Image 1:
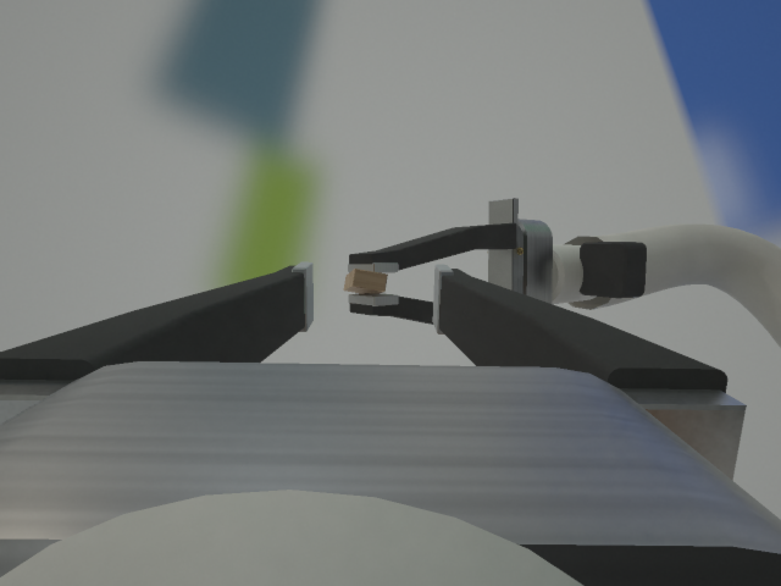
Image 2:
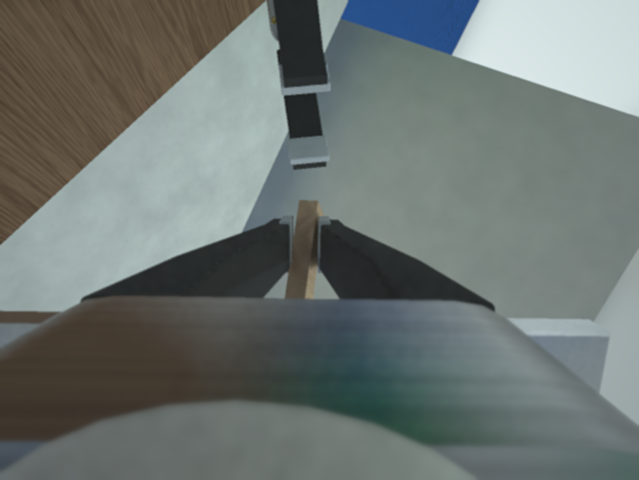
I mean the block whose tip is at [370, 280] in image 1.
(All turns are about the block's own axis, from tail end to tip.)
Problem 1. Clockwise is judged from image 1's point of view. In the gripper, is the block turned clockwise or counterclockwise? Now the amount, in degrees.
Clockwise, 11°
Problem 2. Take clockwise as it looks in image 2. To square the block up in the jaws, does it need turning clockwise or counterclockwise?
Clockwise
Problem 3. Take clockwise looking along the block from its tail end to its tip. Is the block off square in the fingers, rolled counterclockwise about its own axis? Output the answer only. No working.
Yes
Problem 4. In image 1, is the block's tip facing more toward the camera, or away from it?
Toward
